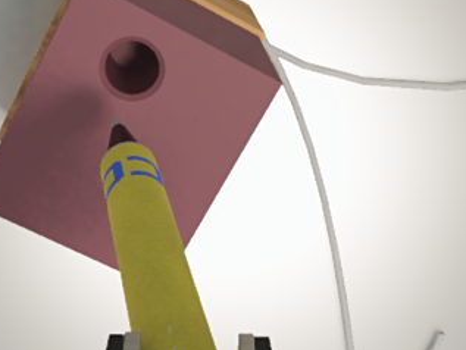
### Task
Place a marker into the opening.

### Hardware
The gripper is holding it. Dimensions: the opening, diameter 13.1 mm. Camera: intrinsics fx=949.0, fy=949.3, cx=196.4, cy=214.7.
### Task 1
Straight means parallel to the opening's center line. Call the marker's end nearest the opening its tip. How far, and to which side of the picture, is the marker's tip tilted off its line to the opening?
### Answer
7° to the left
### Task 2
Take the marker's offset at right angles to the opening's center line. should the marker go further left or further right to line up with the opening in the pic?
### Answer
further right
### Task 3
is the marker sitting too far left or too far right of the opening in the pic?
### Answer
too far left
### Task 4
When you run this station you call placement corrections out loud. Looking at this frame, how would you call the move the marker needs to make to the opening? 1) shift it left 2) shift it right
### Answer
2
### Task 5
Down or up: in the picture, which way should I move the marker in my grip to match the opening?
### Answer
up
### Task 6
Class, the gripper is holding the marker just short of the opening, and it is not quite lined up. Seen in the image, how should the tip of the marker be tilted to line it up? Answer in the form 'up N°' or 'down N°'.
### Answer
down 4°
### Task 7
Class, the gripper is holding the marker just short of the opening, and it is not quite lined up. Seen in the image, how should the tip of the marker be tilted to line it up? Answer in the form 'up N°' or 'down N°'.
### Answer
down 4°
